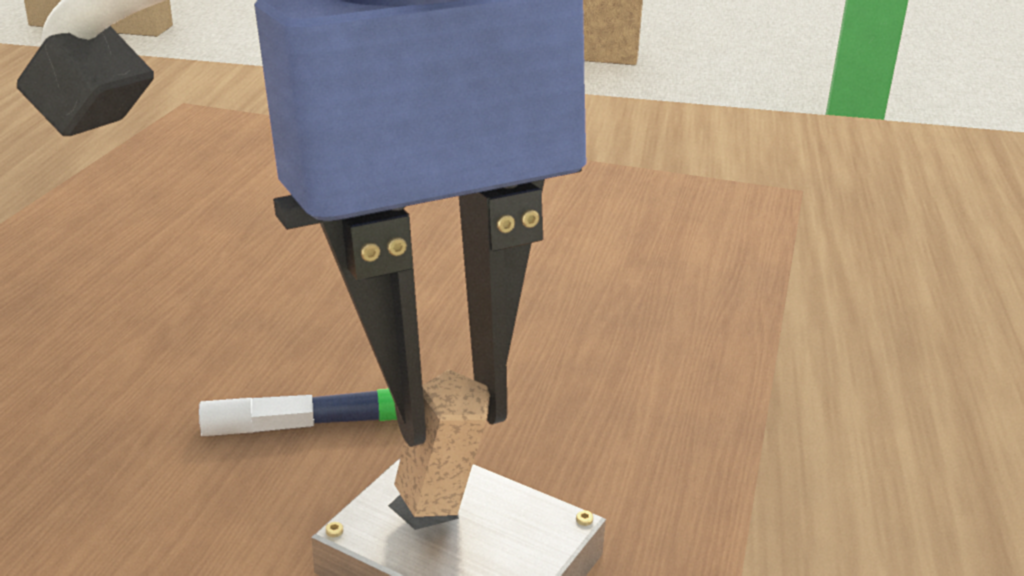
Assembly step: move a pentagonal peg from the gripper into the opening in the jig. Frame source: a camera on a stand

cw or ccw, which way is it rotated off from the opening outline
cw
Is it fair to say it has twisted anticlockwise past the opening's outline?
No
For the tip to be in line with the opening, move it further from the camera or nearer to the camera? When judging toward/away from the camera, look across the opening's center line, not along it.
Further
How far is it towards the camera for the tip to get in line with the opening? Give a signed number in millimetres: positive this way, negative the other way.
-2
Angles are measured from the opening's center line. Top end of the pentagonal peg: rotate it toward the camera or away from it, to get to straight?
Away
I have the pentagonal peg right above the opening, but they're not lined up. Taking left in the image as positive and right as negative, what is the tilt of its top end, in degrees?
-11°
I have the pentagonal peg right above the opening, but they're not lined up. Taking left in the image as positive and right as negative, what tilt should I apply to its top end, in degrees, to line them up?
11°
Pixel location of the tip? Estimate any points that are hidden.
x=429, y=494
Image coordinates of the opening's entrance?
x=426, y=504
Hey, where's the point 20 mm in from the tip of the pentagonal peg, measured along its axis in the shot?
x=440, y=454
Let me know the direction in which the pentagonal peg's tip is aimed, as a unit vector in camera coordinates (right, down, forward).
[-0.23, 0.77, 0.59]
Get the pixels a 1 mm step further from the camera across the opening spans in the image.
1.9
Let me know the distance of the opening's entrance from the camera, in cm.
40.8 cm
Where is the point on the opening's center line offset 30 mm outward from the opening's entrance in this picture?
x=425, y=435
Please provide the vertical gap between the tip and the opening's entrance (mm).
7
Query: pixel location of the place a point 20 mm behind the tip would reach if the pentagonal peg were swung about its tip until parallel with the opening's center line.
x=429, y=447
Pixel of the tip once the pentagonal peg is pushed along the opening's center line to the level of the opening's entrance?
x=429, y=509
